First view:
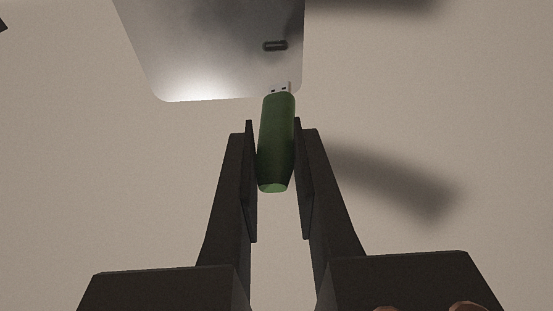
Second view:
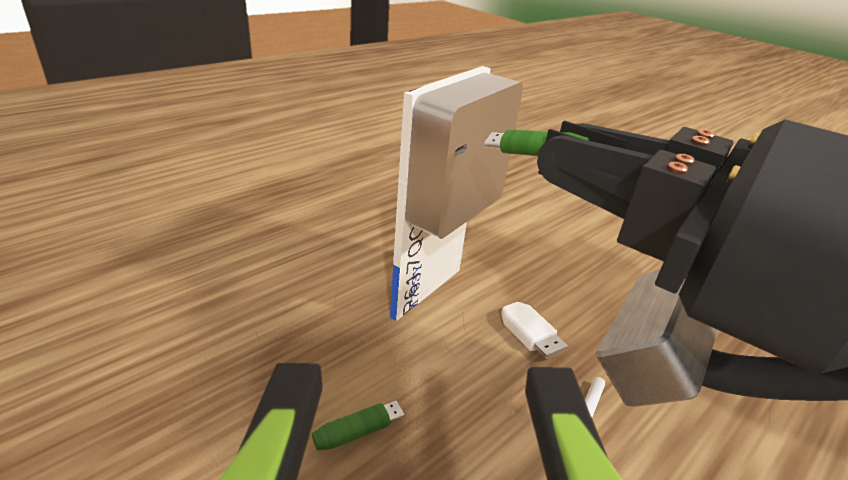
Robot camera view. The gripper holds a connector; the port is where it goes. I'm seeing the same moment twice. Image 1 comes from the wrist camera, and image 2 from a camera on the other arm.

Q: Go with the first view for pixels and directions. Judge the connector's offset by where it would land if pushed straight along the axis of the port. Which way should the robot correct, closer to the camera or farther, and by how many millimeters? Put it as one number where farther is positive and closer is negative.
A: -8.6 mm

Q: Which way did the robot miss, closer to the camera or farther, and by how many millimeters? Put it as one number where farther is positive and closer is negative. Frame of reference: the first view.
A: +8.6 mm

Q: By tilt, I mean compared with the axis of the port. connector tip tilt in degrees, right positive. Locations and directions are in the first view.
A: 7

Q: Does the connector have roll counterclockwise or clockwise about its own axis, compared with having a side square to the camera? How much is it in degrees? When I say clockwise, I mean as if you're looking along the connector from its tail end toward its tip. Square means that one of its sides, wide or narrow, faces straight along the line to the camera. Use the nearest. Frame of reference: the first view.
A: 22 deg counterclockwise

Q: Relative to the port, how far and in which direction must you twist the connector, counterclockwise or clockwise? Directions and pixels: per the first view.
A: Twist it 17° clockwise.

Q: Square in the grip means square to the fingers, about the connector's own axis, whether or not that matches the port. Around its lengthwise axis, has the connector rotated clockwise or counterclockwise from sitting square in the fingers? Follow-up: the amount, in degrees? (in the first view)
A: 18 deg counterclockwise

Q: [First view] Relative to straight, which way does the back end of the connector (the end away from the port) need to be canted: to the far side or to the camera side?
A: Camera side

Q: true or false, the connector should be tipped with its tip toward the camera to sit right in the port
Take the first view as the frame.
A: false
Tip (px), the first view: [280, 85]
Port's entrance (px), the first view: [275, 46]
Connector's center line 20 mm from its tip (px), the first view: [276, 132]
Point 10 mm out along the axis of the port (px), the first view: [277, 57]
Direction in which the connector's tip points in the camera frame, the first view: [0.06, -0.83, 0.55]
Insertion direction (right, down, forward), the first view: [-0.05, -0.69, 0.72]
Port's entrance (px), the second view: [460, 149]
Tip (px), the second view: [488, 139]
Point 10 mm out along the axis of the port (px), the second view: [481, 157]
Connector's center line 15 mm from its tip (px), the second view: [524, 142]
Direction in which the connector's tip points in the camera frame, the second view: [-0.85, -0.16, 0.49]
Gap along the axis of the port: 12.1 mm
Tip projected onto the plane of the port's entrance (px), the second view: [462, 130]
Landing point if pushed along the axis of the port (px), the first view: [278, 69]
